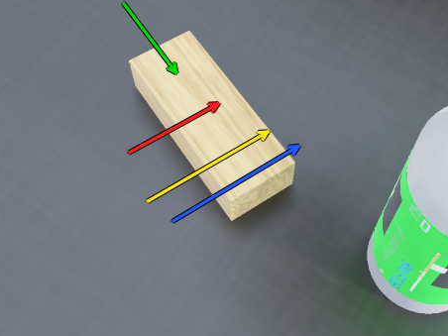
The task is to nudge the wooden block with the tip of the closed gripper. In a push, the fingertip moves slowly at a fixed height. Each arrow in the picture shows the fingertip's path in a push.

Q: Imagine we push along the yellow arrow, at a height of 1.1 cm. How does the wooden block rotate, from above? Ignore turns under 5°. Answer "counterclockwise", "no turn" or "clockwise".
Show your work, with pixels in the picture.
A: The push goes from (148, 201) to (267, 131).
In the picture, it goes mostly right.
The center of mass is at (209, 121).
The push's line passes below the center of mass.
Pushing right, below the center of mass, turns it counterclockwise.
Answer: counterclockwise
